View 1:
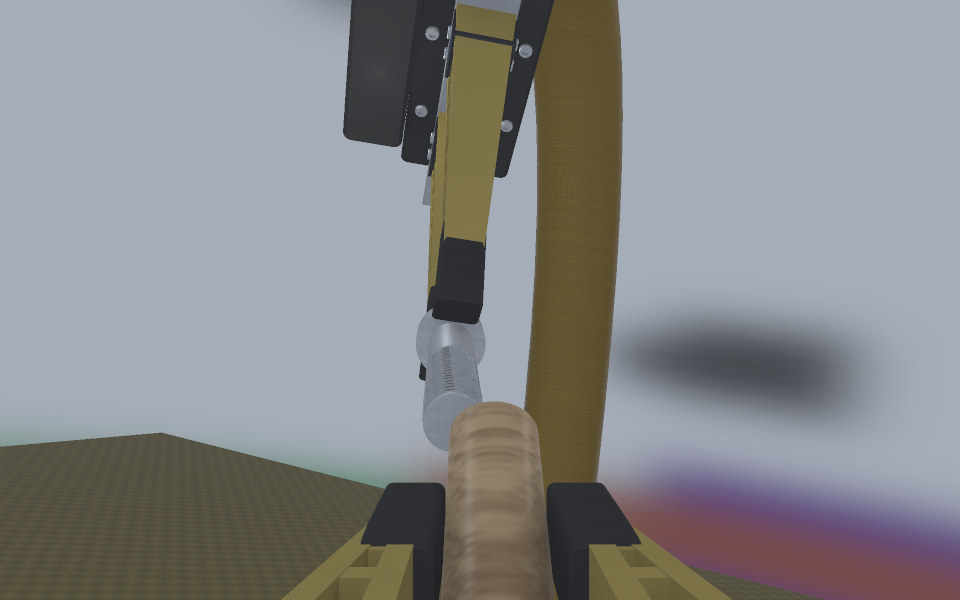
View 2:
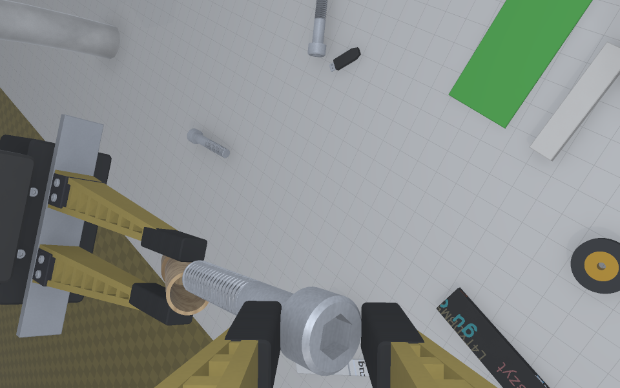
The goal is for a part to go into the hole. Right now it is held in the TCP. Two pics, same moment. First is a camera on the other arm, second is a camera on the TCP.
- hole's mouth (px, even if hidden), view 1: (493, 436)
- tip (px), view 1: (454, 423)
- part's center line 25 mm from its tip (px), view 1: (452, 383)
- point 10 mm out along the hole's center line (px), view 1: (492, 400)
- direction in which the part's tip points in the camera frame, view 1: [0.05, 0.18, -0.98]
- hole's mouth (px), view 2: (189, 293)
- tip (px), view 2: (197, 276)
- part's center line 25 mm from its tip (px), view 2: (233, 292)
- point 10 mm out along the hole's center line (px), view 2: (190, 300)
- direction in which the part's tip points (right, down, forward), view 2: [-0.63, -0.06, 0.78]
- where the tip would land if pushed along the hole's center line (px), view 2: (196, 273)
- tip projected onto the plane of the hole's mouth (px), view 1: (453, 441)

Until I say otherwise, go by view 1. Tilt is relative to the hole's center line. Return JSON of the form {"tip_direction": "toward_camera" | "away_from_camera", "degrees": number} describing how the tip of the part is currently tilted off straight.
{"tip_direction": "toward_camera", "degrees": 21.3}

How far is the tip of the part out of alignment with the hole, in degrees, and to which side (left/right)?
2.5 degrees, right

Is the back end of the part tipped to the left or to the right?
left

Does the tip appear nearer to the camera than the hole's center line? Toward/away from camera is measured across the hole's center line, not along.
no

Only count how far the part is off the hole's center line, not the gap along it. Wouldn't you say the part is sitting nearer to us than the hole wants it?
No

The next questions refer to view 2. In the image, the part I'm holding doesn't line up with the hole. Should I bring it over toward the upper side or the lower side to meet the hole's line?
lower

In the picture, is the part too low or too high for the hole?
It's too high in the picture.

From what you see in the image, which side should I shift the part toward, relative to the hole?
The left

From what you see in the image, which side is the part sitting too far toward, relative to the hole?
The right

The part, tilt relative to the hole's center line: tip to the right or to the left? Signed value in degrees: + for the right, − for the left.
-21.3

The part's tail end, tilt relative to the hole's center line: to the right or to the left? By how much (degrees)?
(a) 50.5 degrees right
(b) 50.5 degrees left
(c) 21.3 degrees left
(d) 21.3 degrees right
d
